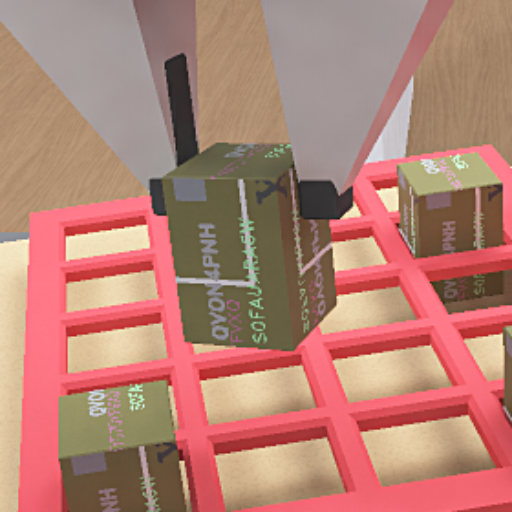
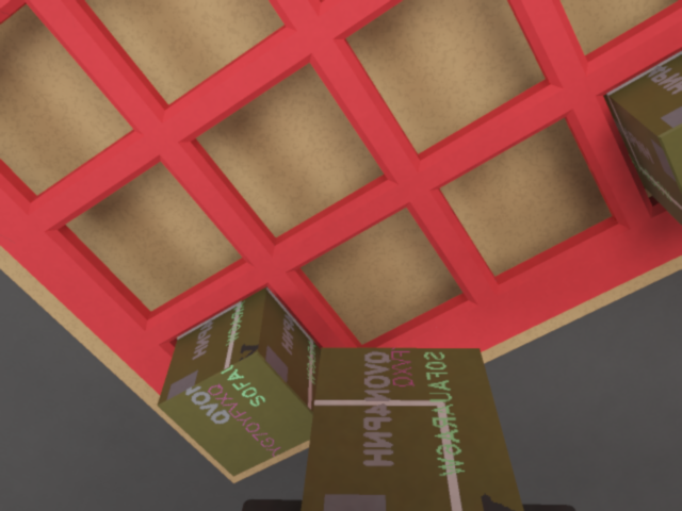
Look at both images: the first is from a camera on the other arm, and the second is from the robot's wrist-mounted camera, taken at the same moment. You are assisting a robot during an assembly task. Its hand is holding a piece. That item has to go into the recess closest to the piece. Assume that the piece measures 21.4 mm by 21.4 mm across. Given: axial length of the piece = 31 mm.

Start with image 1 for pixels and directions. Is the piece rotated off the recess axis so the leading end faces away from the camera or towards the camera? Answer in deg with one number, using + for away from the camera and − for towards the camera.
-7
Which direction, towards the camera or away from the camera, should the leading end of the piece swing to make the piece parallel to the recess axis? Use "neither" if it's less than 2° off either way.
Away
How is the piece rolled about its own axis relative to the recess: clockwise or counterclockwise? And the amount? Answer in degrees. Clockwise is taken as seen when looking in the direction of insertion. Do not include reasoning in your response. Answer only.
Clockwise, 31°
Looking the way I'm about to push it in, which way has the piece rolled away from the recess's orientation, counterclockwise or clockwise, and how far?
Clockwise, 31°.
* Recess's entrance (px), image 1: [277, 462]
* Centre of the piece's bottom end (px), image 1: [262, 324]
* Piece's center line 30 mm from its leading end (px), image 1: [244, 166]
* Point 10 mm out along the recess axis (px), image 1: [273, 419]
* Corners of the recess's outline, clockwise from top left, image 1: [211, 438], [325, 420], [348, 488], [225, 508]
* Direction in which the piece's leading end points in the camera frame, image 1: [0.12, 0.93, 0.36]
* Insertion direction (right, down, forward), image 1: [0.11, 0.88, 0.47]
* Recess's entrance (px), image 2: [383, 289]
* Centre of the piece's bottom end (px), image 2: [399, 410]
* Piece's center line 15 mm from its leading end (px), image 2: [403, 488]
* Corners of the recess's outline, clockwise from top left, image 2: [294, 274], [407, 210], [469, 304], [363, 358]
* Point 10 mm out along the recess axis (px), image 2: [387, 322]
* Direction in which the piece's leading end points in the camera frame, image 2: [0.04, -0.42, 0.91]
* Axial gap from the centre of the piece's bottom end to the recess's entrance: 30.9 mm
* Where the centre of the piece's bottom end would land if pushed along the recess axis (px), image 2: [383, 289]
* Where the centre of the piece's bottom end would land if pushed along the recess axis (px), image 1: [277, 462]
